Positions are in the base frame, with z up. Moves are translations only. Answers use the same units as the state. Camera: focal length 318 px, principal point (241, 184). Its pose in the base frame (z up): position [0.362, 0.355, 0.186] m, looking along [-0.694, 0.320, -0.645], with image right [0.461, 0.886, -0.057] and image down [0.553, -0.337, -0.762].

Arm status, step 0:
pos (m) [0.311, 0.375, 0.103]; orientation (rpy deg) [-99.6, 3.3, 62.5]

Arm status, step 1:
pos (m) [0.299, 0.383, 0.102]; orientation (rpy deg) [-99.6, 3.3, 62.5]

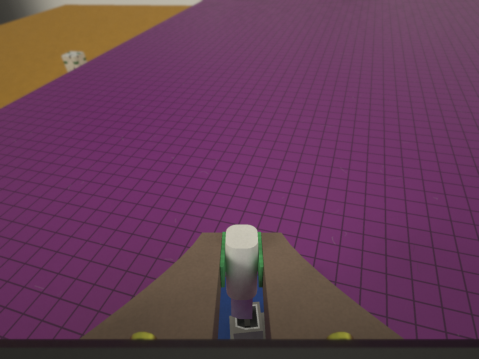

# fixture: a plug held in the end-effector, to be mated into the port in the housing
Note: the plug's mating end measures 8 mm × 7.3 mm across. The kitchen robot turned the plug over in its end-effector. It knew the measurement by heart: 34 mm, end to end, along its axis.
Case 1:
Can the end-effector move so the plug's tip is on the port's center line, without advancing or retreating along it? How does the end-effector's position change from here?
[-0.003, 0.003, 0.000]
